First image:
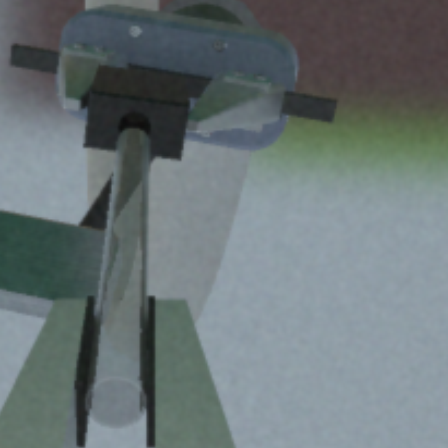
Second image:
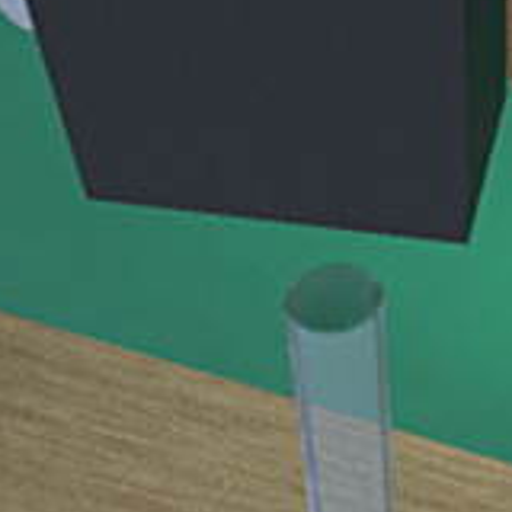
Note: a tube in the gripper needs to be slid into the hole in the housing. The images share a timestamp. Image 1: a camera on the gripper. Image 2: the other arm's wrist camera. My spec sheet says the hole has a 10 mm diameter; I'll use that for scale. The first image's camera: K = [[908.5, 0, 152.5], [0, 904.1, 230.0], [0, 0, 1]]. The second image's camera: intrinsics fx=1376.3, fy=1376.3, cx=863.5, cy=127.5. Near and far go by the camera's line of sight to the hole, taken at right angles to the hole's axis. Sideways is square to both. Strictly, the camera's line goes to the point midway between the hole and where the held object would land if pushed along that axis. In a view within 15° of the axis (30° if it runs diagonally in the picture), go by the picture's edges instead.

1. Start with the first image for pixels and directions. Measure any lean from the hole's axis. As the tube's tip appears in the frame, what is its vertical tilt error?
Tip tilted up
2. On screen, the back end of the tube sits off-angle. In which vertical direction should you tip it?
Up
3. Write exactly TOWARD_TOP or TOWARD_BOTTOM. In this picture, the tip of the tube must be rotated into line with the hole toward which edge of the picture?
TOWARD_BOTTOM
